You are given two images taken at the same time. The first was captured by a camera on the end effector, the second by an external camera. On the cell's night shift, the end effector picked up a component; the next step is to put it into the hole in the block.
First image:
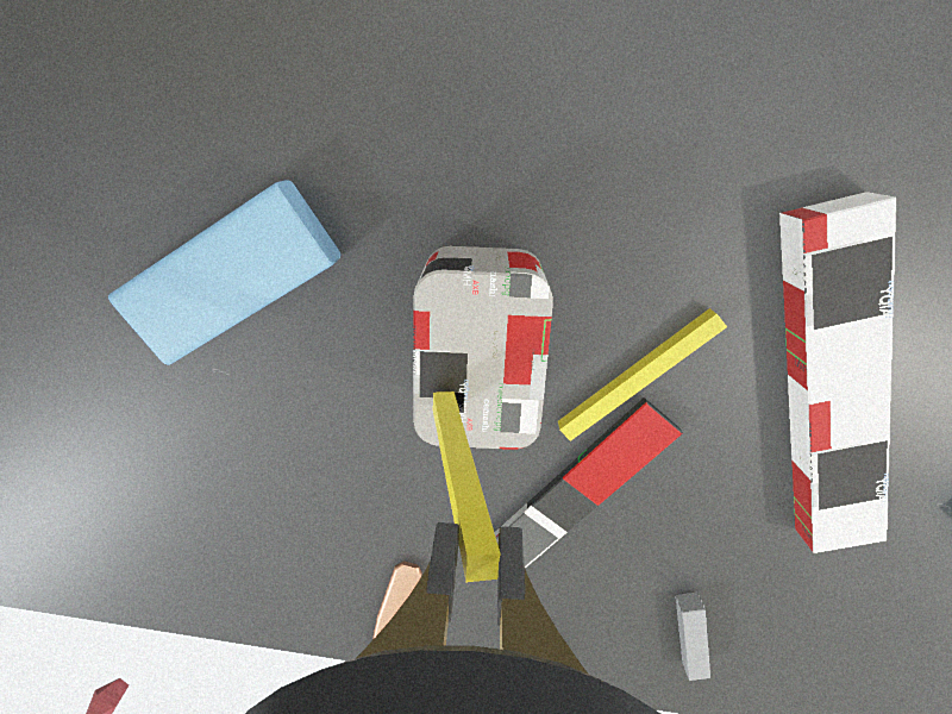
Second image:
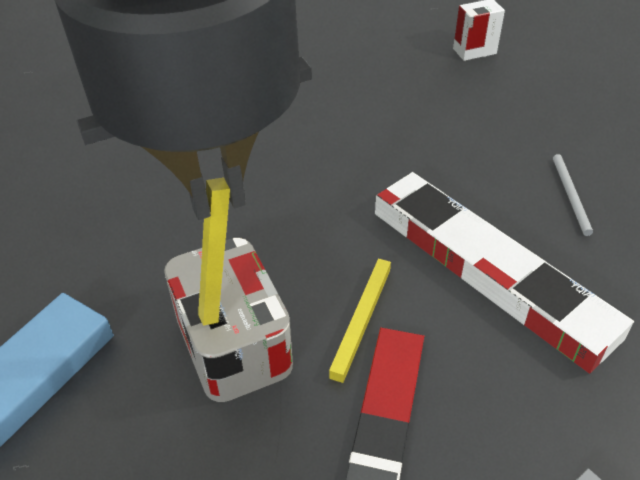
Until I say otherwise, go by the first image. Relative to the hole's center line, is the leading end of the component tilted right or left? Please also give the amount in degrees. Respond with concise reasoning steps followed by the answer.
Leading end at [443, 401]
50 mm back along its center line: [462, 482]
If it were straight, that would be at [430, 483]
The difference has a component of 32.1 px right
At about 3.49 px/mm, that's 32.1 / 3.49 = 9.2 mm
Its tail end leans asin(9.2 / 50) = 11° that way, so its leading end points left
So: left, 11 degrees
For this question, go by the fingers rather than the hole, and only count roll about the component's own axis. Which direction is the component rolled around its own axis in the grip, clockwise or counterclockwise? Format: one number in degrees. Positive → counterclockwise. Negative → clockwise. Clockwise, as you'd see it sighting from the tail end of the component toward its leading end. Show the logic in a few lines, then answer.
Across its leading end, its midline runs from [432, 401] to [453, 400]
Square in the fingers, that would run from [432, 401] to [453, 400]
So it's rolled about 0°
So: 0
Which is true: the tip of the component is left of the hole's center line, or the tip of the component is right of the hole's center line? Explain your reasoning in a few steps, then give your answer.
Leading end at [443, 401], hole at [452, 402]
Gap along the axis ≈ 2.0 mm
Pushed straight in, it lands at [443, 398]
Its miss has a component of 9.7 px left
Scale that way ≈ 2.67 px/mm
Offset = 9.7 / 2.67 = 3.6 mm
So: left
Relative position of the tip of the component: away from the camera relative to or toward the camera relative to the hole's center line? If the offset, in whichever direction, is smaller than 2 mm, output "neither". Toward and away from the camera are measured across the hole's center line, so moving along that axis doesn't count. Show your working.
The first image: leading end at [443, 401], hole at [452, 402]
The second image: leading end at [208, 318], hole at [216, 320]
Let g be the gap along the axis, d the offset away from the first image's camera, and s the offset to the right in the first image
s ≈ -3.6 mm
In the first image it looks 0.0 mm out along the axis: 0.47 g + 0.88 d + 0.02 s = 0.0
In the second image it looks 1.8 mm out along the axis: 0.62 g - 0.79 d + 0.05 s = 1.8
Solving: g = 2.0 mm, d = -1.0 mm
So: neither
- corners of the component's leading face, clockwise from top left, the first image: [433, 392], [453, 391], [453, 410], [432, 411]
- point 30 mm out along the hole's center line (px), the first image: [447, 446]
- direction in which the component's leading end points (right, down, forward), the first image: [-0.16, -0.37, 0.91]
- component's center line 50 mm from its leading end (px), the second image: [213, 242]
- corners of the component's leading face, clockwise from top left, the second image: [198, 314], [213, 310], [218, 322], [203, 325]
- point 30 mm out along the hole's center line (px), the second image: [208, 280]
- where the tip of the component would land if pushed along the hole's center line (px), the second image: [208, 320]
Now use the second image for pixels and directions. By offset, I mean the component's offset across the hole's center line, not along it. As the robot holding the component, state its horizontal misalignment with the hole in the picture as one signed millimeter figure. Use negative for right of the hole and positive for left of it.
+3.7 mm
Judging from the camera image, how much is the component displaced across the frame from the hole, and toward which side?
3.7 mm toward the left
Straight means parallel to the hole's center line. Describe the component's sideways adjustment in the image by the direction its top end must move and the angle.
Left, 10°
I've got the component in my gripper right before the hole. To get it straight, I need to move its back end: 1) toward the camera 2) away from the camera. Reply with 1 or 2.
1
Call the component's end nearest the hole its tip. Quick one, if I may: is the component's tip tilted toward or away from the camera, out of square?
Toward
